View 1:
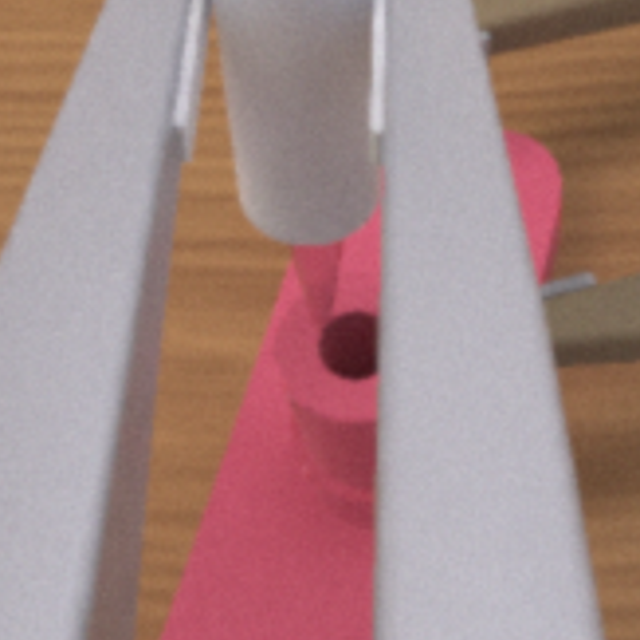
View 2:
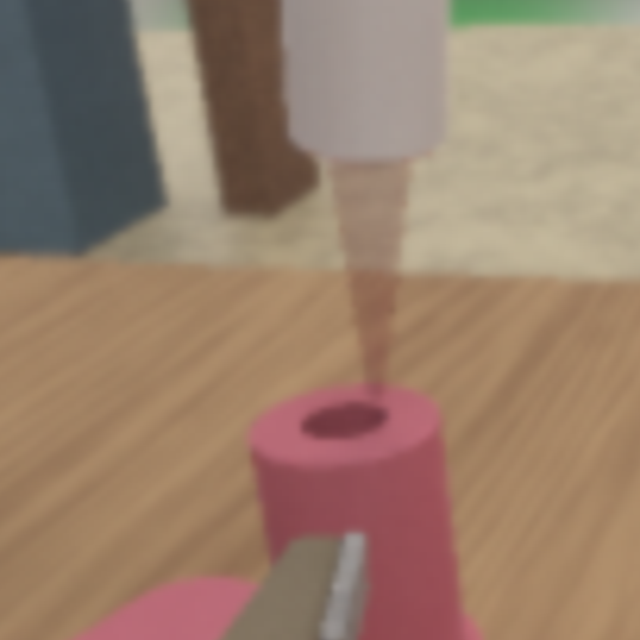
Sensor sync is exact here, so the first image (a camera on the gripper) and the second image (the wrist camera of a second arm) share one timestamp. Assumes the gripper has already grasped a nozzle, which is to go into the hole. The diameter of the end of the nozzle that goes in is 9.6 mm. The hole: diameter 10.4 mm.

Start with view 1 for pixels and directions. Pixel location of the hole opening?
(356, 345)
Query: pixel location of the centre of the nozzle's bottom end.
(322, 325)
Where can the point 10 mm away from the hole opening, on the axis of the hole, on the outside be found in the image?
(348, 316)
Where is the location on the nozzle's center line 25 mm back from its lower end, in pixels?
(313, 222)
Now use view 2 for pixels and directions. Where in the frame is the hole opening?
(344, 420)
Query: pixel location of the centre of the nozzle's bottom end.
(376, 394)
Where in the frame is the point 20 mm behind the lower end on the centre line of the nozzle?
(372, 238)
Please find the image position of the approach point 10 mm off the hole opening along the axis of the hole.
(332, 341)
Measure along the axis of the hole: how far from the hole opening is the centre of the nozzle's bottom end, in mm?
1.6 mm
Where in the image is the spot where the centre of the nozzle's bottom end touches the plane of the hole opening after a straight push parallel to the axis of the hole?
(377, 406)
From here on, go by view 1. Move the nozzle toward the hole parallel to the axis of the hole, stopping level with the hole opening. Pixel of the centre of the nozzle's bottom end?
(324, 330)
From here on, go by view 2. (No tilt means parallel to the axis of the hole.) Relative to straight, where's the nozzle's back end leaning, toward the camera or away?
It's leaning toward the camera.
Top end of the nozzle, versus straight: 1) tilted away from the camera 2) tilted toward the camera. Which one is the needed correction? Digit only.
1
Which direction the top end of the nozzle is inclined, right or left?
It is inclined to the right.
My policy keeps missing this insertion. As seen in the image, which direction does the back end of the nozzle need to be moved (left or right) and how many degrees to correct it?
Left, 5 degrees
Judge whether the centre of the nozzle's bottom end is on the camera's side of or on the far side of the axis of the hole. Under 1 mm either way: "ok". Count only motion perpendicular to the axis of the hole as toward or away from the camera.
far side
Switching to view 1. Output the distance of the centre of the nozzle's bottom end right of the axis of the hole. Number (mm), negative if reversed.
-3.6
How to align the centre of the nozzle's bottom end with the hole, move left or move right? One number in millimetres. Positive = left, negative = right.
-3.6
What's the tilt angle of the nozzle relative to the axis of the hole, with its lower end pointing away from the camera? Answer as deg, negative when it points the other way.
-7
